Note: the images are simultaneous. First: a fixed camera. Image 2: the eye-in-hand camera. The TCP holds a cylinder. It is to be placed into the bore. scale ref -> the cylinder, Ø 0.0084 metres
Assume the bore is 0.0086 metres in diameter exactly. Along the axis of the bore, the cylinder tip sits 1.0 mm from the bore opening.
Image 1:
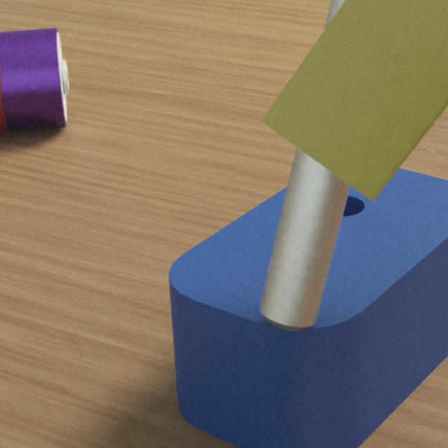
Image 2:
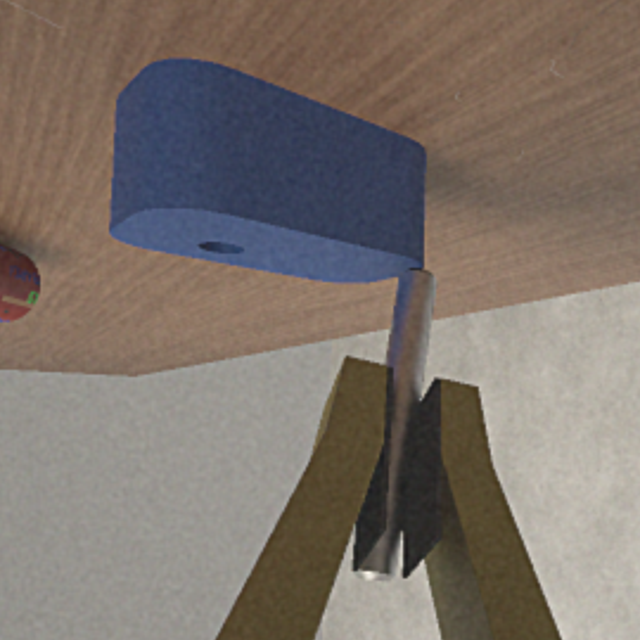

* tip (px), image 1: (285,321)
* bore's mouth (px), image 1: (339,205)
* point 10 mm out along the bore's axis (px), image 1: (339,153)
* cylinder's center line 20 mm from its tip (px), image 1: (317,191)
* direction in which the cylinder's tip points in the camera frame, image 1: [-0.21, 0.94, 0.28]
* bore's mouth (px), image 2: (221,248)
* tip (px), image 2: (418,274)
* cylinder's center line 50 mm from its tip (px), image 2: (383,508)
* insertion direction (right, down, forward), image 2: [0.02, -1.00, 0.06]
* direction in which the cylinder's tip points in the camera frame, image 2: [0.13, -0.94, 0.31]
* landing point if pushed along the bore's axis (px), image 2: (419,270)
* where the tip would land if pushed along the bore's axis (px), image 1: (286,327)

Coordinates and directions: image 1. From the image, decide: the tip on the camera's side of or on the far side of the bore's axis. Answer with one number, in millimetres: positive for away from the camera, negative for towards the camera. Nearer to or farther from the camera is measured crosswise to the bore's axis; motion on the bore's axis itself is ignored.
-39.5

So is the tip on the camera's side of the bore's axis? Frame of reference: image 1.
yes

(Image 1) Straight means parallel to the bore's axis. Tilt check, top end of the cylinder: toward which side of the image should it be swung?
Left

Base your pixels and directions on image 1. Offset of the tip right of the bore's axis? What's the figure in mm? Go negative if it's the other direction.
-8.6

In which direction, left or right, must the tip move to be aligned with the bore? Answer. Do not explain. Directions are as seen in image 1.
right

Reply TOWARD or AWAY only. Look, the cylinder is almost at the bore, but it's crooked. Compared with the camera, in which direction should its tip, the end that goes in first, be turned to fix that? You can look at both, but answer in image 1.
AWAY

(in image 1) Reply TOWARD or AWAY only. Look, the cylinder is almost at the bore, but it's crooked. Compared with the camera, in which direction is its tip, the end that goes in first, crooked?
TOWARD

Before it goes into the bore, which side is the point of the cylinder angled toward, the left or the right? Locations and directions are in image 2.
It's angled toward the right.

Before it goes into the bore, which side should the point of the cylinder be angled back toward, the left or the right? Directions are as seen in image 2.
It should be angled back toward the left.

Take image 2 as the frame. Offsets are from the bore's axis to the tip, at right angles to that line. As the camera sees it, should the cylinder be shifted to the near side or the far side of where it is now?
the near side
